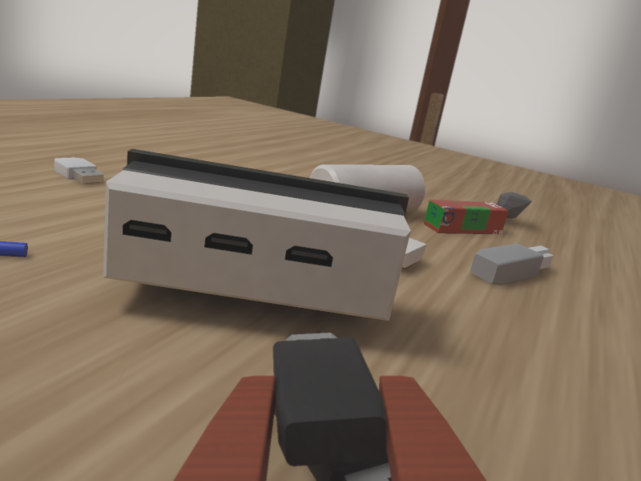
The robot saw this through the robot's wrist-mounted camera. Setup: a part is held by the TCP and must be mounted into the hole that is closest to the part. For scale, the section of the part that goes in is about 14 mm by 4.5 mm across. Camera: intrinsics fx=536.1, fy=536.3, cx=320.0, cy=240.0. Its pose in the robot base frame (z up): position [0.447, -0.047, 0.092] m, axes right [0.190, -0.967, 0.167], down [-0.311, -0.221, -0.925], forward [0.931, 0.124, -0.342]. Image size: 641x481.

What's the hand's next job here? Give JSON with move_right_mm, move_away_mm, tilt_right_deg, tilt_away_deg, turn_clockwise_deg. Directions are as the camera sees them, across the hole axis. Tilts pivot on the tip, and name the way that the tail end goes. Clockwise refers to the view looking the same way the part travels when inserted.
{"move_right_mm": -1.4, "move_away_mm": -8.0, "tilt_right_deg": -6, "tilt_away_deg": 9, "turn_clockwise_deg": 10}
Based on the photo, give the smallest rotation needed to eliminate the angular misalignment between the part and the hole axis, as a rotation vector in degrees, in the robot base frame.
[2, -9, -5]
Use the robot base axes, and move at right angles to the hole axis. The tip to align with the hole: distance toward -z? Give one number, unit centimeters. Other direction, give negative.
-0.8
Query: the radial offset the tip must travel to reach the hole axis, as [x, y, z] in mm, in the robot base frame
[-0.5, 2.4, 7.7]
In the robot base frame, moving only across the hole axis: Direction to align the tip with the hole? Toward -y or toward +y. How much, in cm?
+y, 0.2 cm
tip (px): [311, 341]
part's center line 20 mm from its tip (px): [320, 378]
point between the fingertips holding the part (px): [327, 386]
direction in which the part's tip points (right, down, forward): [-0.12, -0.21, 0.97]
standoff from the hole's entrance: 3.7 cm
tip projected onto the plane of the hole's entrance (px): [313, 279]
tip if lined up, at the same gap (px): [306, 313]
